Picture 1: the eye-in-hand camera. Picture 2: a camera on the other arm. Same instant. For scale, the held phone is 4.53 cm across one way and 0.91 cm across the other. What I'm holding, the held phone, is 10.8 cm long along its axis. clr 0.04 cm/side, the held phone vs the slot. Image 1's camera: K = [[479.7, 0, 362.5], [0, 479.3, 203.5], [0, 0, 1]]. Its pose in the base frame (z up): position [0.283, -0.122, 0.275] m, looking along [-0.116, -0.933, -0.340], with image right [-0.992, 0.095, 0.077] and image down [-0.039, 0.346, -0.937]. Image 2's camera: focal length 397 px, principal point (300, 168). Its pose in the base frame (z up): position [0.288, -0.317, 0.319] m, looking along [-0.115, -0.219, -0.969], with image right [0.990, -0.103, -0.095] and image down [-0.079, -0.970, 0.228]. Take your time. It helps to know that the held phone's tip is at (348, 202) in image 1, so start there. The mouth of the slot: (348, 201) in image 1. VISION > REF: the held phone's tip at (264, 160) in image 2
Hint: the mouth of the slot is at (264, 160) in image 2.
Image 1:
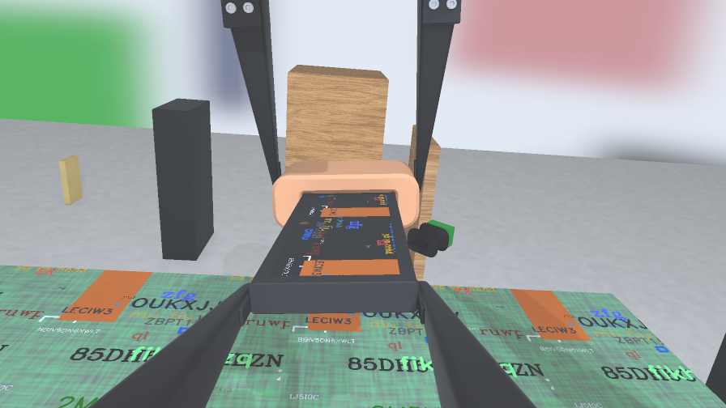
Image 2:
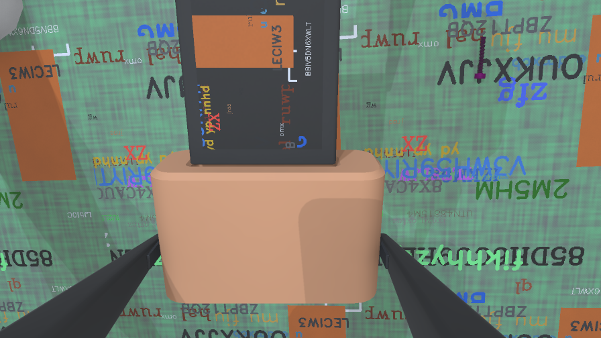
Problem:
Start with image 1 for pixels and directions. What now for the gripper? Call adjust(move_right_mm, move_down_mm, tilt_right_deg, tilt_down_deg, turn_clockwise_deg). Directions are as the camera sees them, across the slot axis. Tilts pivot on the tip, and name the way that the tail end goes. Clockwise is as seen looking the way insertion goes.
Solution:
adjust(0.0, 0.0, 0, 0, 0)
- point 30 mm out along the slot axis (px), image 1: (346, 218)
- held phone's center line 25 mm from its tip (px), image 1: (346, 215)
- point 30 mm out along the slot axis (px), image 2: (261, 64)
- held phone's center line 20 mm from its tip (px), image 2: (262, 97)
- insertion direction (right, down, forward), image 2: [0.00, 0.94, 0.33]
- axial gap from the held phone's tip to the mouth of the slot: 0.2 mm
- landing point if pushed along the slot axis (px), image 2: (264, 160)
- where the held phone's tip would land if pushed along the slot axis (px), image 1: (348, 201)
